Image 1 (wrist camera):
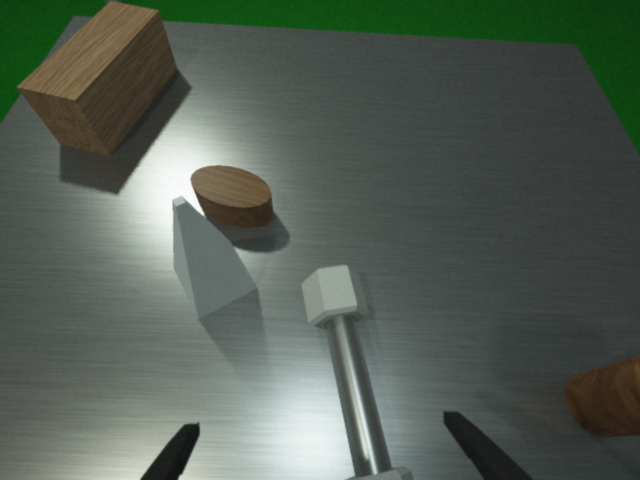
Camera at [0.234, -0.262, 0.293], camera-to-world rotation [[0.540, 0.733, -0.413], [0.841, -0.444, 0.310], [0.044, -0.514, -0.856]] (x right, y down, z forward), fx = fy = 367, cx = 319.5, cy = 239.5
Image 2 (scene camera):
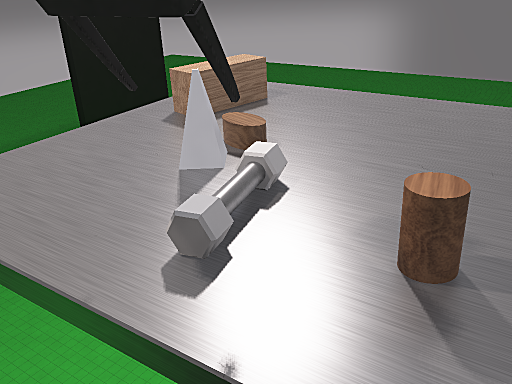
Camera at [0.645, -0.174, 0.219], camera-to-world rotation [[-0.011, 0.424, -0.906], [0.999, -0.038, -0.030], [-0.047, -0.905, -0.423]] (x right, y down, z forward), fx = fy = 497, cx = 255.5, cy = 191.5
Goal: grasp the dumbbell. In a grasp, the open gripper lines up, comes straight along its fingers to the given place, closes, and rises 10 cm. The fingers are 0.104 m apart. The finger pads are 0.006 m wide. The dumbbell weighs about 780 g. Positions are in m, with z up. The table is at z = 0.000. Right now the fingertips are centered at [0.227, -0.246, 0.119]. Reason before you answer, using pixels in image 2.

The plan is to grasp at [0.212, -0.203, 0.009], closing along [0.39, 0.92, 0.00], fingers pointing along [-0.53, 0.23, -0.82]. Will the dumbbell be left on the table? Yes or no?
Open fingertips: [194, 192] and [291, 207]
Their height above the table: 0.009 m
Way in: clear.
The fingers overlap it by 0.030 m from their tips.
Width at the pads: 0.023 m
Once gripped, the pads press on it head-on.
Weight: about 780 g
Center of mass: [234, 191]
The pads can hold that.
Answer: No
